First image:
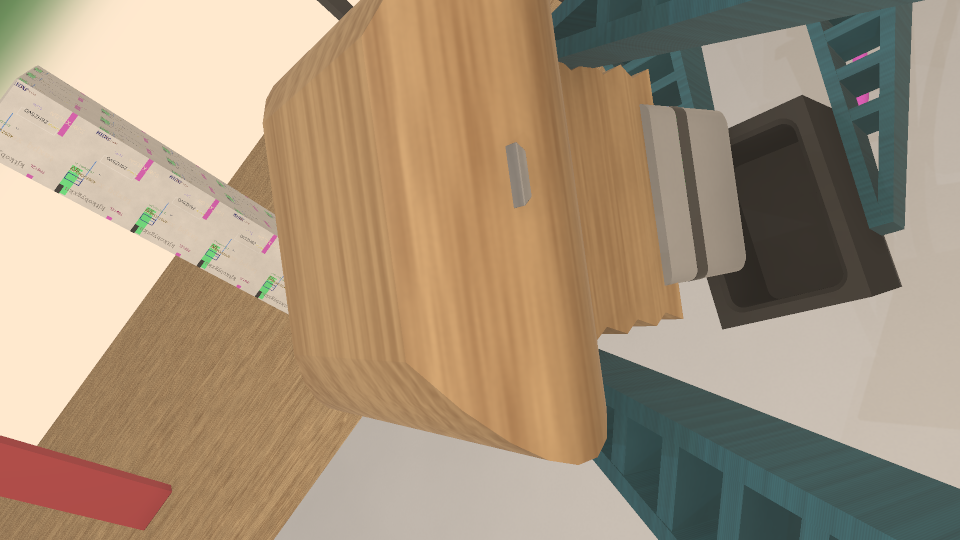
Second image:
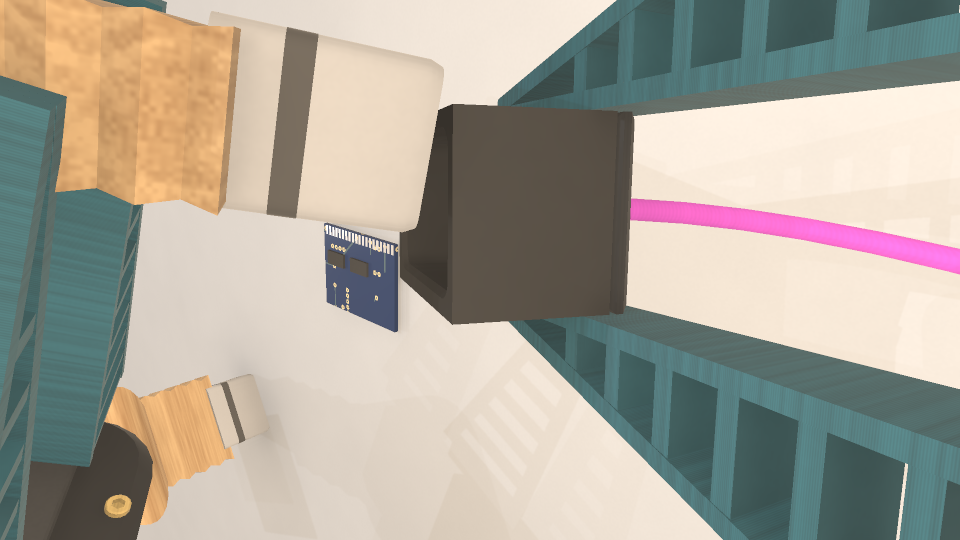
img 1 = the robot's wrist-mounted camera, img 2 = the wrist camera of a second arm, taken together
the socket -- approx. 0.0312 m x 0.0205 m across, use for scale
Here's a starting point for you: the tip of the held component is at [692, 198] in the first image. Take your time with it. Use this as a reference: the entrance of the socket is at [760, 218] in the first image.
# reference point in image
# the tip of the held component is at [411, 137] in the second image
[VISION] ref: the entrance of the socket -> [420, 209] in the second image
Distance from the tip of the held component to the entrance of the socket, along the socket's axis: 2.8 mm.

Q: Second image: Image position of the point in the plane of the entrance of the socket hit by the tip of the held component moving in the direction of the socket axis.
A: [432, 137]

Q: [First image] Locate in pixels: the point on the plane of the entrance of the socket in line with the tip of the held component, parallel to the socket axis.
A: [699, 198]

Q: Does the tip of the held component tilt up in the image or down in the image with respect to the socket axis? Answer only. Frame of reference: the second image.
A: down

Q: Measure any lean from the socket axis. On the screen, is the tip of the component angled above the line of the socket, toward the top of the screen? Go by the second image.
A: No

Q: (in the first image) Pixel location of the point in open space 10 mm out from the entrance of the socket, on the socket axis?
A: [738, 218]

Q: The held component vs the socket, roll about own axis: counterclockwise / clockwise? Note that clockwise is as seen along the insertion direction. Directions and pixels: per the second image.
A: clockwise

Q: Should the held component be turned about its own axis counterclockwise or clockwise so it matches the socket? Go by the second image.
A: counterclockwise

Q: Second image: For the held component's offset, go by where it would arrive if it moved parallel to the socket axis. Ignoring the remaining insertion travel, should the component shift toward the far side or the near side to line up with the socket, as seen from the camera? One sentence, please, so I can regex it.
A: It should shift toward the far side.

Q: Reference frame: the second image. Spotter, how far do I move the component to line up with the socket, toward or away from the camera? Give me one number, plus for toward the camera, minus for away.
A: -8 mm

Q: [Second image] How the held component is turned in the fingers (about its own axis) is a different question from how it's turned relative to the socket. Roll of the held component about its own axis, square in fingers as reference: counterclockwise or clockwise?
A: counterclockwise

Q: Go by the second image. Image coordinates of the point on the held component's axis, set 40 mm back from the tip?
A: [73, 75]

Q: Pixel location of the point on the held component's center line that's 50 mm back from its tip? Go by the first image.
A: [500, 210]

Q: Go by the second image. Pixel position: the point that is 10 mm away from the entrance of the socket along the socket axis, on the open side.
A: [353, 209]

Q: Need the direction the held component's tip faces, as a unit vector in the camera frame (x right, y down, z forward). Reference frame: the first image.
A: [0.79, -0.11, 0.60]

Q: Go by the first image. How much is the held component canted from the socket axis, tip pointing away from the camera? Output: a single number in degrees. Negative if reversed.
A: -7.6
